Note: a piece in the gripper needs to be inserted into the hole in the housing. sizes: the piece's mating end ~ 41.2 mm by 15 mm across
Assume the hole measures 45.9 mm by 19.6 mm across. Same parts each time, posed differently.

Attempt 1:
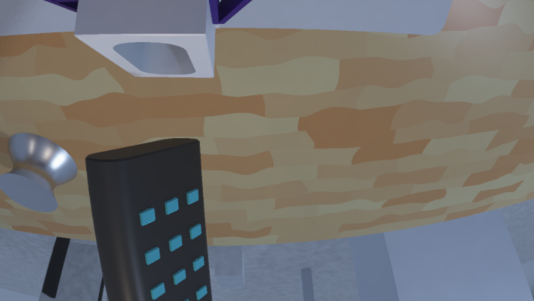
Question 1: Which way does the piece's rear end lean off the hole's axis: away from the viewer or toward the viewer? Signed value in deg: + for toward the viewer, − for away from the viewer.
-6
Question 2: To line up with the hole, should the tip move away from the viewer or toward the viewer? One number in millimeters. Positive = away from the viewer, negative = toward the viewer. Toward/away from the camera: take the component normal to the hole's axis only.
-0.8
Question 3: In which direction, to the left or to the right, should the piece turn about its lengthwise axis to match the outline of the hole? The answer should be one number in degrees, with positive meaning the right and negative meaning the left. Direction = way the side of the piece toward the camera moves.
31
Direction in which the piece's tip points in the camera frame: [-0.05, -1.00, 0.00]
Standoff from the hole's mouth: 25.6 mm

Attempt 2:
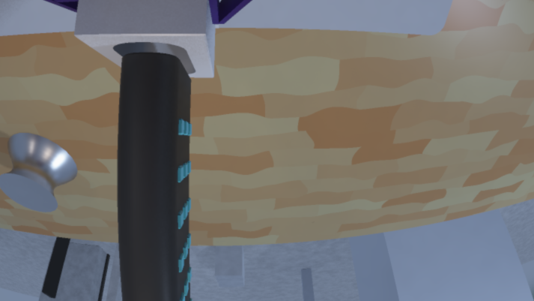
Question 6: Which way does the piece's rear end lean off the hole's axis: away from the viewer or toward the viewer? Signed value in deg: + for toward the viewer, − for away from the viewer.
1
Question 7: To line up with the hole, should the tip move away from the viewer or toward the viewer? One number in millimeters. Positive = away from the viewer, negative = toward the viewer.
2.7
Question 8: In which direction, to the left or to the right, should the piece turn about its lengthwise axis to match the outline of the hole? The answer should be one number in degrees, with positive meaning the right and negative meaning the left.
0
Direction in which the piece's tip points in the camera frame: [0.01, -0.99, 0.14]
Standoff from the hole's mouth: 2.7 mm

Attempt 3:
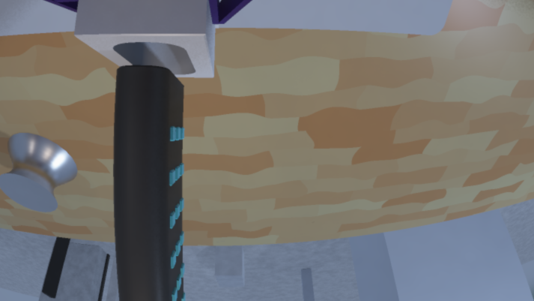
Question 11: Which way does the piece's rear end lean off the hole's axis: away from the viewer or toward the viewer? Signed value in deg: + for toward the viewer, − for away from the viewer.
0
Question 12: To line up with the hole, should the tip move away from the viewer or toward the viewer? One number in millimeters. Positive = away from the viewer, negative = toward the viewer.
-3.4
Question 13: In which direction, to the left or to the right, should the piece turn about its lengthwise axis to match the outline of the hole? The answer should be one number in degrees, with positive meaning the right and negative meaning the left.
0
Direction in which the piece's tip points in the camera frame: [0.01, -0.99, 0.12]
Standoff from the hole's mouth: 4.2 mm

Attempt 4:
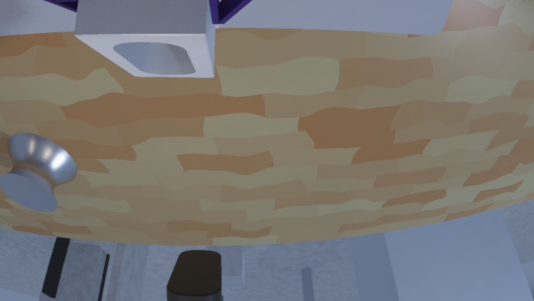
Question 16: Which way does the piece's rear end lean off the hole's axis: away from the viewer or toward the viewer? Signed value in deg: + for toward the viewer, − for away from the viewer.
2
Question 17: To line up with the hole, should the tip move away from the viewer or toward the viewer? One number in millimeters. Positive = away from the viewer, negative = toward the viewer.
-0.5
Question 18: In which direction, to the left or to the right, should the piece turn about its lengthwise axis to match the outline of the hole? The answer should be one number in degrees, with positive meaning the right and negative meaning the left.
-1
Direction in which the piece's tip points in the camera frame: [0.01, -0.99, 0.17]
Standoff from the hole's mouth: 63.4 mm

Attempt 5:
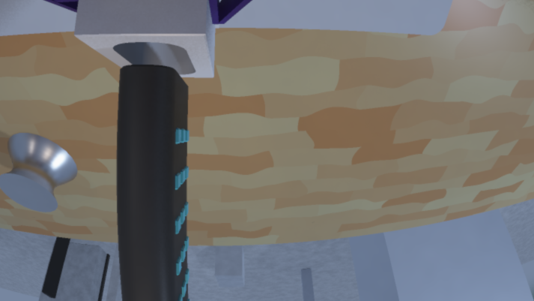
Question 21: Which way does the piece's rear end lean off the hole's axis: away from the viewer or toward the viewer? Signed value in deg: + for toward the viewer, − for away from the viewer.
0
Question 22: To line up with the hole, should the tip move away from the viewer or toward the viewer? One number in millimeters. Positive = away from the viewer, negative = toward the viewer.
0.0
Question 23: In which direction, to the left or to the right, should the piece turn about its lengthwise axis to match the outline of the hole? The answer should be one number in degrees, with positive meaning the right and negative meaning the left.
0
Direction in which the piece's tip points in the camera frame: [0.01, -0.99, 0.13]
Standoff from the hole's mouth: 4.8 mm

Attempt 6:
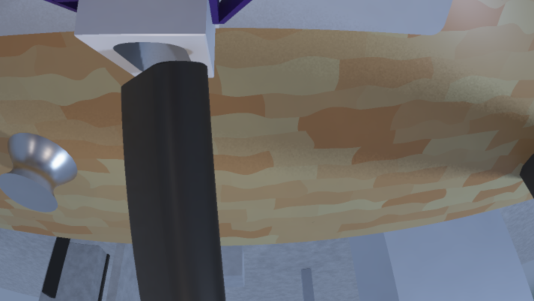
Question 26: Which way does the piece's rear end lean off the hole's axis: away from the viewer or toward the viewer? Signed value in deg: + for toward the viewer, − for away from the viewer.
2
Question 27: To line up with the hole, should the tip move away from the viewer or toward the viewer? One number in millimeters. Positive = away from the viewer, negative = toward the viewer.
3.2
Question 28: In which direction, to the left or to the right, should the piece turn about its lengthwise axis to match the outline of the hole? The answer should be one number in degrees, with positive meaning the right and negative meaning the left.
-32
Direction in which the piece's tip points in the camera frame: [-0.07, -0.99, 0.14]
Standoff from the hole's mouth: 5.0 mm
